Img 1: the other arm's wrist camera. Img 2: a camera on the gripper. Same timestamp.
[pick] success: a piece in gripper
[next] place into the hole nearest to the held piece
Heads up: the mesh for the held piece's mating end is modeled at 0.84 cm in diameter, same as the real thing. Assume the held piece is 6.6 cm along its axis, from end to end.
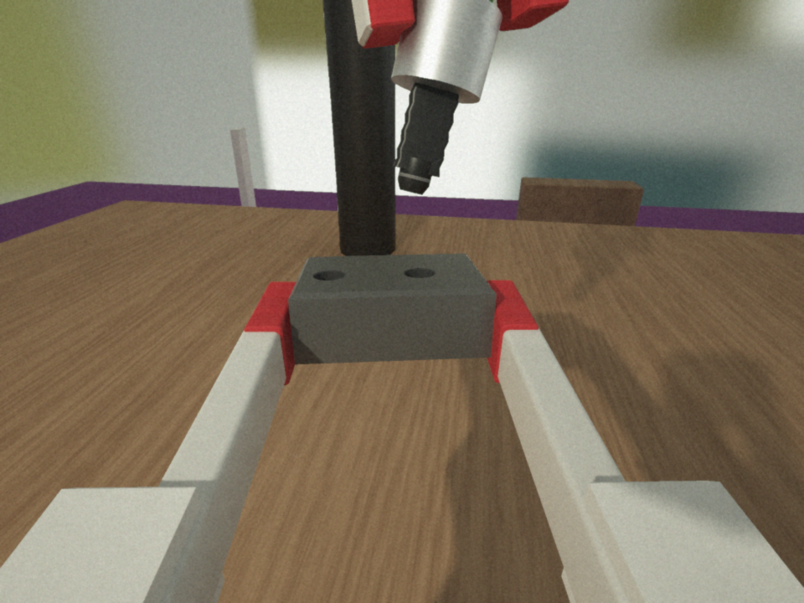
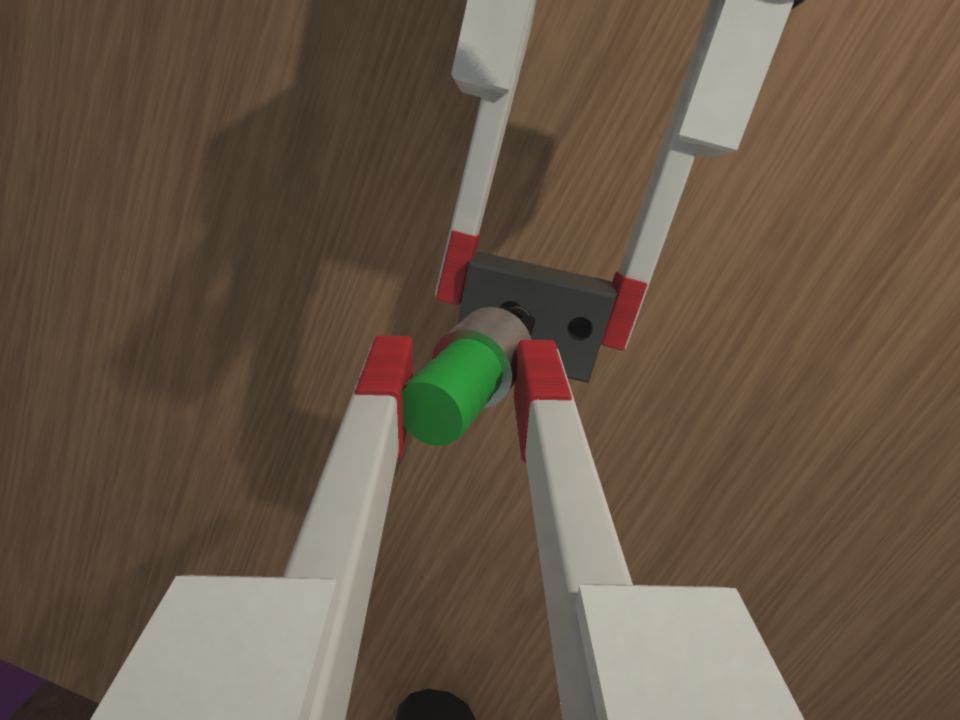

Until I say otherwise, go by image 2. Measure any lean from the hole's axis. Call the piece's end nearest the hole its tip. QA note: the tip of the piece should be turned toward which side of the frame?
Left

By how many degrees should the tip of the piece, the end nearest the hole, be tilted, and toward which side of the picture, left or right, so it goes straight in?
15° to the left

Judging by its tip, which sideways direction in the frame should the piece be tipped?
Left

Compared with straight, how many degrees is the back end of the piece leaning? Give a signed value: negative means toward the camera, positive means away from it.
+4°

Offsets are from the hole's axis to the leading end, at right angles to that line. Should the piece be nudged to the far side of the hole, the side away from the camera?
Yes

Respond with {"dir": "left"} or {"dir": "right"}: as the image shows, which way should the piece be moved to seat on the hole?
{"dir": "left"}

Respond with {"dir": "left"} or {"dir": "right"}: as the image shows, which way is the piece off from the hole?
{"dir": "right"}
